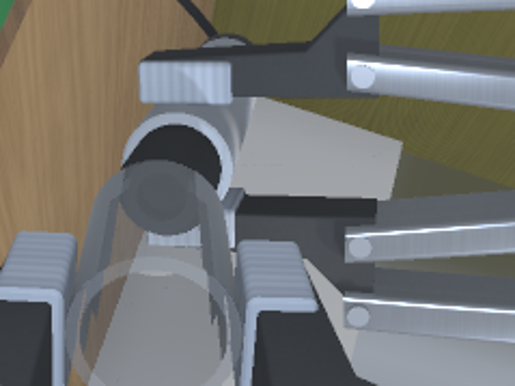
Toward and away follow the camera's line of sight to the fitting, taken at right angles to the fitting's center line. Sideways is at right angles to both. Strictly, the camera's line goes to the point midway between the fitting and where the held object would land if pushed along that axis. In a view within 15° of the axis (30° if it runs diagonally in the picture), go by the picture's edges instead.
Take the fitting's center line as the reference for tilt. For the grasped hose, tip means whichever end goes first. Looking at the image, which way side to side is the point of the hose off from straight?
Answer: Left
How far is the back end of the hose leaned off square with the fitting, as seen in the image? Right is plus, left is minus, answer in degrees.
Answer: 8°
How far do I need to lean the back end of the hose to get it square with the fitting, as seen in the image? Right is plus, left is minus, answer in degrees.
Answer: -8°
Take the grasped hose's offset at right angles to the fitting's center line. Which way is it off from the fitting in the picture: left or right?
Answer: Right
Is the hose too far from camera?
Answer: No
